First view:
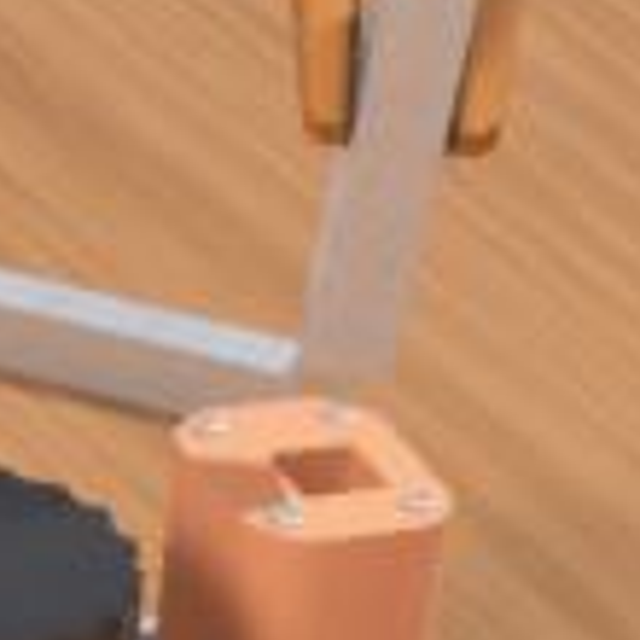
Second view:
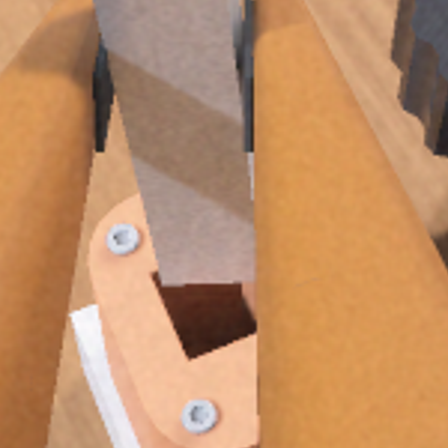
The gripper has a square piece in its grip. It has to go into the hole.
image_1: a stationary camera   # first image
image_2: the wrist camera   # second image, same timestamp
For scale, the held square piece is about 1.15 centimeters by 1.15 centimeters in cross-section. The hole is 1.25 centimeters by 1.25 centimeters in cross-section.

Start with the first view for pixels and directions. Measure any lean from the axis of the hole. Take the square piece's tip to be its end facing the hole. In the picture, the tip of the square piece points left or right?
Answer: left
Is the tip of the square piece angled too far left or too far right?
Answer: Too far left
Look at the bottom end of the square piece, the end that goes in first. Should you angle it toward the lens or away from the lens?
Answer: toward
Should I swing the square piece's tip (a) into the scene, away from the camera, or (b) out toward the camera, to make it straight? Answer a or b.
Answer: b
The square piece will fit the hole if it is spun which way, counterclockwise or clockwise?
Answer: counterclockwise
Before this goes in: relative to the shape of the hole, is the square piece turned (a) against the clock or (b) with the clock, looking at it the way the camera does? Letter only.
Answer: b
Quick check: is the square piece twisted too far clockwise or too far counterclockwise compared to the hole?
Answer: clockwise
